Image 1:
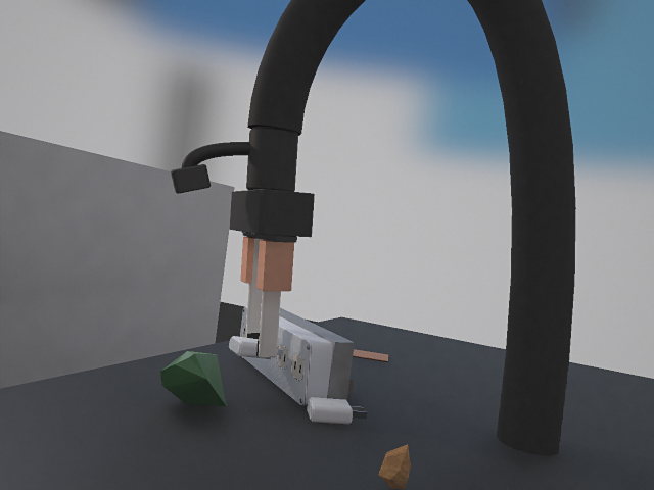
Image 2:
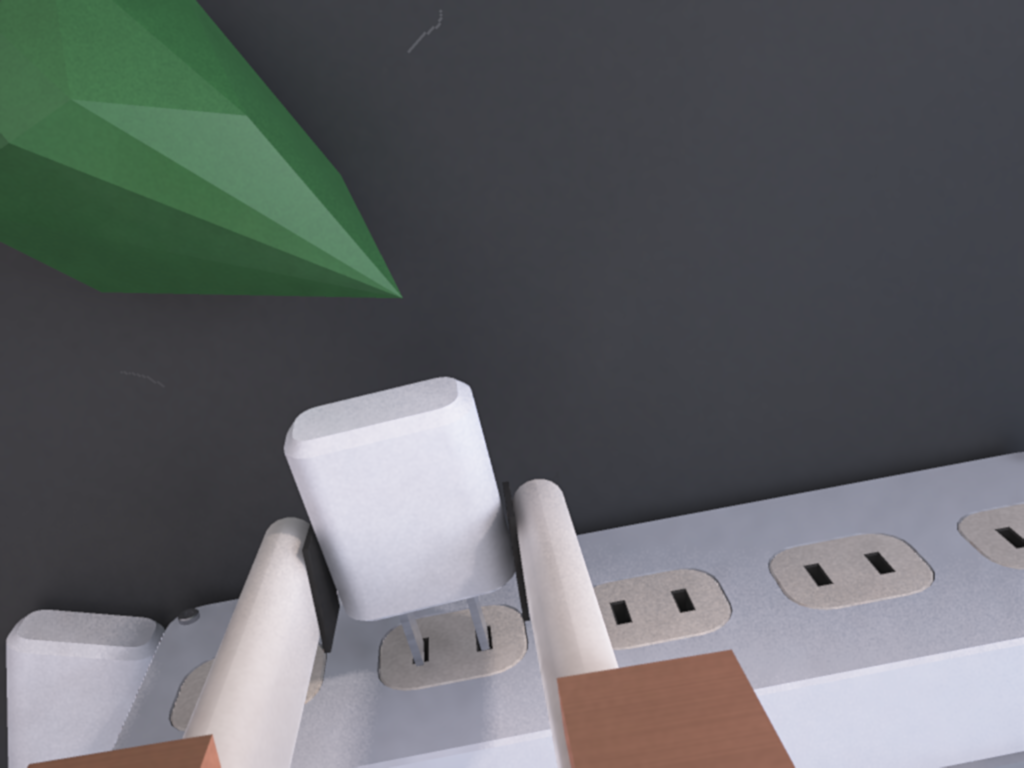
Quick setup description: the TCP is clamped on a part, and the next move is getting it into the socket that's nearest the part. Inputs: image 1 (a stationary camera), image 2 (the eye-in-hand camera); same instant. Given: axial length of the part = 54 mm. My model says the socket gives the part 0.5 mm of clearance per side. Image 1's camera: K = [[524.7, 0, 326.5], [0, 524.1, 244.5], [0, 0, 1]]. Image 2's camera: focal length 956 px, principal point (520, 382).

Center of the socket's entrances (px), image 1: (282, 356)
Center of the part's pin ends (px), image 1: (280, 351)
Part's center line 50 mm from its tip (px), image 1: (237, 345)
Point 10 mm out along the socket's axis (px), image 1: (273, 356)
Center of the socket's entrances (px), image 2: (452, 644)
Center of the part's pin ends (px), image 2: (452, 647)
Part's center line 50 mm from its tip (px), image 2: (381, 428)
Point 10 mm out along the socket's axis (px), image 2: (443, 602)
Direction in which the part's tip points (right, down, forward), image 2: [0.21, 0.87, 0.46]
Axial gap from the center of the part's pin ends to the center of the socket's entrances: 0.0033 m
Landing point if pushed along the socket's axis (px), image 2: (455, 661)
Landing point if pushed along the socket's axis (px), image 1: (282, 351)
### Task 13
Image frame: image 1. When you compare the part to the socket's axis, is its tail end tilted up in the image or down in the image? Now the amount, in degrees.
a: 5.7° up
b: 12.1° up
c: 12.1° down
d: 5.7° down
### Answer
a
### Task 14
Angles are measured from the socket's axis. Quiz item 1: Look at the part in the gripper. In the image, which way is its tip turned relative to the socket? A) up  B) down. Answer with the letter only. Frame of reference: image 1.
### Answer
B
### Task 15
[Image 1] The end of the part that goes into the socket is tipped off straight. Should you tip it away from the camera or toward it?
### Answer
toward
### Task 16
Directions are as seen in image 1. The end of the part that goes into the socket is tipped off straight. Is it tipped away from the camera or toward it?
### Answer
away
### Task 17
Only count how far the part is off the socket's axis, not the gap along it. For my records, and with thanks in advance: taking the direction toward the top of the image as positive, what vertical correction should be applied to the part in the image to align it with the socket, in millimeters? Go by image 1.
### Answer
-5.7 mm
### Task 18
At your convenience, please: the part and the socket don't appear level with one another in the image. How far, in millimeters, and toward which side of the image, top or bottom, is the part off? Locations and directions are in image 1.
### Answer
Toward the top, 5.7 mm
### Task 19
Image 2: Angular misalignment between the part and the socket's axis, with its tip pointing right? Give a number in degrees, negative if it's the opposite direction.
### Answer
4.2
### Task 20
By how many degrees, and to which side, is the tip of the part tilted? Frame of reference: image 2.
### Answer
4.2° to the right
